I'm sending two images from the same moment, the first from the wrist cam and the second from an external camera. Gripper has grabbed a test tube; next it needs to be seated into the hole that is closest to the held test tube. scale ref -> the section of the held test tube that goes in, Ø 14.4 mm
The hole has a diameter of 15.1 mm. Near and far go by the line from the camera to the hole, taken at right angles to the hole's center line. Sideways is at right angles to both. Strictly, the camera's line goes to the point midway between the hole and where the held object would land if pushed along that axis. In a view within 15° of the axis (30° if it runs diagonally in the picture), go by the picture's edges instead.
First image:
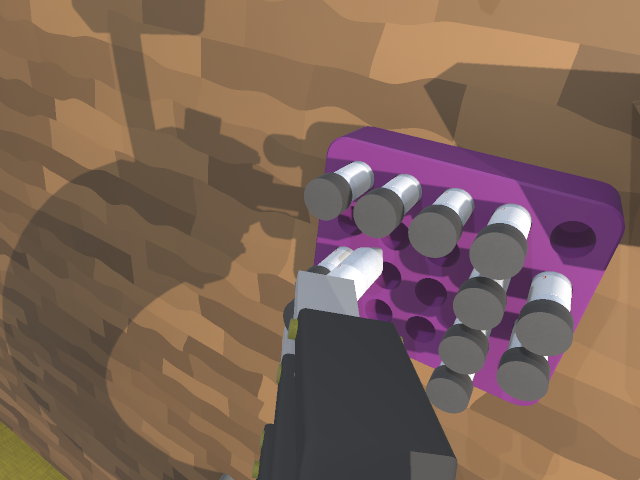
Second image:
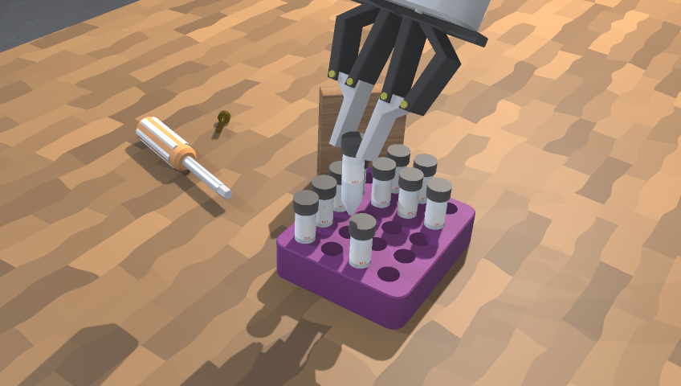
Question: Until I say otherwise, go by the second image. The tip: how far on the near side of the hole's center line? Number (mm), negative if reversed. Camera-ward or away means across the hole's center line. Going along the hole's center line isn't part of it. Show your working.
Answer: The second image: tip at [350, 213], hole at [349, 232]
The first image: tip at [378, 251], hole at [395, 235]
Let g be the gap along the axis, d the offset away from the second image's camera, and s the offset to the right in the second image
s ≈ 0.4 mm
In the second image it looks 12.7 mm out along the axis: 0.78 g + 0.62 d = 12.7
In the first image it looks 9.7 mm out along the axis: 0.51 g - 0.73 d + 0.46 s = 9.7
Solving: g = 17.1 mm, d = -1.1 mm
Answer: 1.1
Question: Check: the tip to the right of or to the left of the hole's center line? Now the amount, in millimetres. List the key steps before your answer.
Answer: Tip at [350, 213], hole at [349, 232]
Gap along the axis ≈ 17.2 mm
Pushed straight in, it lands at [349, 233]
Its miss has a component of 0.5 px right
Scale that way ≈ 1.43 px/mm
Offset = 0.5 / 1.43 = 0.3 mm
Answer: 0.3 mm right
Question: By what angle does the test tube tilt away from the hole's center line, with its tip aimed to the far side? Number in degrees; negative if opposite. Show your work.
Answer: Tip at [350, 213]
50 mm back along its center line: [353, 152]
If it were straight, that would be at [354, 152]
The difference has a component of 0.1 px to the far side
At about 0.83 px/mm, that's 0.1 / 0.83 = 0.1 mm
Its rear end leans asin(0.1 / 50) = 0° that way
Answer: 0
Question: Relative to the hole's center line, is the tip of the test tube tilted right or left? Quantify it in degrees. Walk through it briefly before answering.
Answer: Tip at [350, 213]
50 mm back along its center line: [353, 152]
If it were straight, that would be at [354, 152]
The difference has a component of 0.9 px left
At about 1.54 px/mm, that's 0.9 / 1.54 = 0.6 mm
Its rear end leans asin(0.6 / 50) = 1° that way, so its tip points right
Answer: 1 deg right
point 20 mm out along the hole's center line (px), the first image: [378, 252]
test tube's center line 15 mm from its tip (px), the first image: [364, 265]
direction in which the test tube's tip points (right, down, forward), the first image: [0.50, -0.37, 0.79]
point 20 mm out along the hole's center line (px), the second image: [350, 209]
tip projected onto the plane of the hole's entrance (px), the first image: [393, 236]
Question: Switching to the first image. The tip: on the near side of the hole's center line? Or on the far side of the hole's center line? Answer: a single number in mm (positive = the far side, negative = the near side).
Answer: 1.2
